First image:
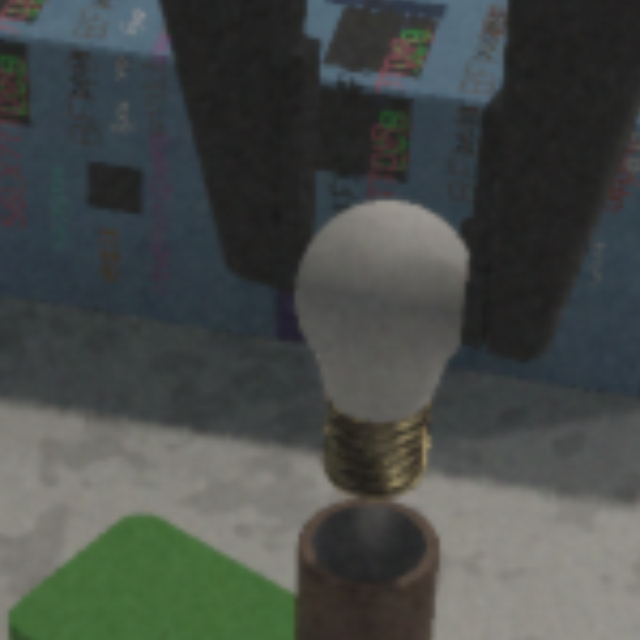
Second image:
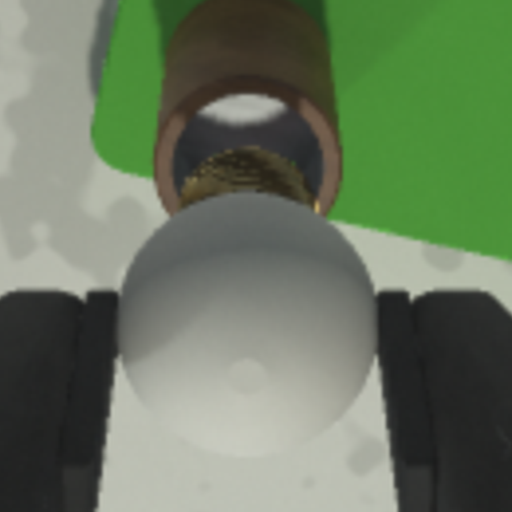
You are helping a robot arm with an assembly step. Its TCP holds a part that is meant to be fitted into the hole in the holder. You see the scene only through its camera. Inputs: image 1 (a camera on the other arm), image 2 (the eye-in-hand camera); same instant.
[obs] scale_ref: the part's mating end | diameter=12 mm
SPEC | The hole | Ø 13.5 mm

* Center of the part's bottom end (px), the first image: (373, 468)
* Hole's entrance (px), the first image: (368, 543)
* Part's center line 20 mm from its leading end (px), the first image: (383, 328)
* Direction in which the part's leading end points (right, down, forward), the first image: [0.02, 0.62, 0.78]
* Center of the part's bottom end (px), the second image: (247, 212)
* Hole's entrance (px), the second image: (247, 168)
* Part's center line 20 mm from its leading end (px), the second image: (247, 301)
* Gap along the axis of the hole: 11.6 mm
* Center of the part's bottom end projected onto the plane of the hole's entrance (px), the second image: (247, 167)
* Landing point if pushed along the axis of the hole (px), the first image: (369, 544)

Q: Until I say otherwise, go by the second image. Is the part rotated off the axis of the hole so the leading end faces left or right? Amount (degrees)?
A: 0 deg

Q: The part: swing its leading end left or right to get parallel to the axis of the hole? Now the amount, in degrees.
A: 0 deg
